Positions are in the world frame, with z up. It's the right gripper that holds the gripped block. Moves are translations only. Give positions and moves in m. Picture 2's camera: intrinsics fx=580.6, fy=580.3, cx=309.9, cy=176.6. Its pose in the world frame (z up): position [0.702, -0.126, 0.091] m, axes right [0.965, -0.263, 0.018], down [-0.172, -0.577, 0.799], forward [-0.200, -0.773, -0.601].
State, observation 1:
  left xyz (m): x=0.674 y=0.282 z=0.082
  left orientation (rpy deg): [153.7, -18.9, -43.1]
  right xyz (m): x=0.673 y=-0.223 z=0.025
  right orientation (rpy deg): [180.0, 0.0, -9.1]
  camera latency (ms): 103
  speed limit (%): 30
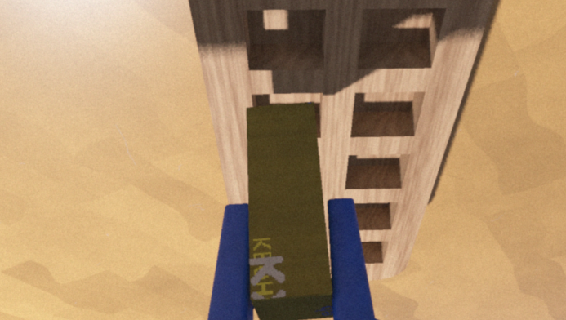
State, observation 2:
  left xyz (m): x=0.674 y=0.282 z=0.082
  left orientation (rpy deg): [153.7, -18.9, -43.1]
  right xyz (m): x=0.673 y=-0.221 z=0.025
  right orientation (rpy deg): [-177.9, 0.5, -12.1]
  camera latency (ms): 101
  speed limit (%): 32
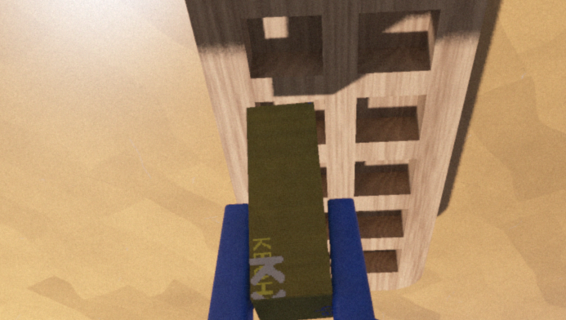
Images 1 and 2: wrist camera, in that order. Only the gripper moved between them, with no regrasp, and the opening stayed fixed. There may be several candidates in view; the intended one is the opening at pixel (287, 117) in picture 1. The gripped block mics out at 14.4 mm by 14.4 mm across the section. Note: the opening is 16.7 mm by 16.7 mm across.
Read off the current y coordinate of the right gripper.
-0.221
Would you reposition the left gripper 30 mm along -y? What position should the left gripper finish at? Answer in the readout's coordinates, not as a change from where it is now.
x=0.674 y=0.252 z=0.082
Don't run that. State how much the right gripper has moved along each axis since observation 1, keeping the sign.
x=0.000 y=0.002 z=0.000
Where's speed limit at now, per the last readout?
32%
